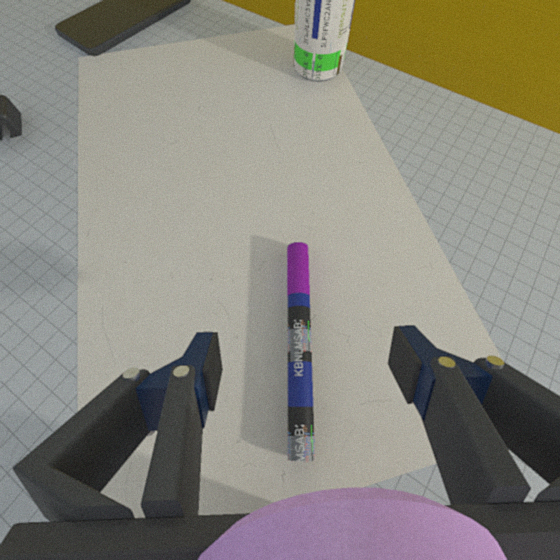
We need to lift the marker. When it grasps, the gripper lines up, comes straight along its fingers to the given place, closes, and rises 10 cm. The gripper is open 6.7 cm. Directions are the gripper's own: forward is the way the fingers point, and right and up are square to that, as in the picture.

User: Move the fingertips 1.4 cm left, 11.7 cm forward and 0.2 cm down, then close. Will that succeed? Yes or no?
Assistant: Yes

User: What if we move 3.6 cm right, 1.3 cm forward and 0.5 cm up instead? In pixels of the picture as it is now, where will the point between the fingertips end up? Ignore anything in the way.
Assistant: [386, 317]

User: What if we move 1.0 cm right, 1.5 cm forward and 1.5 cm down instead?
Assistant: [322, 351]
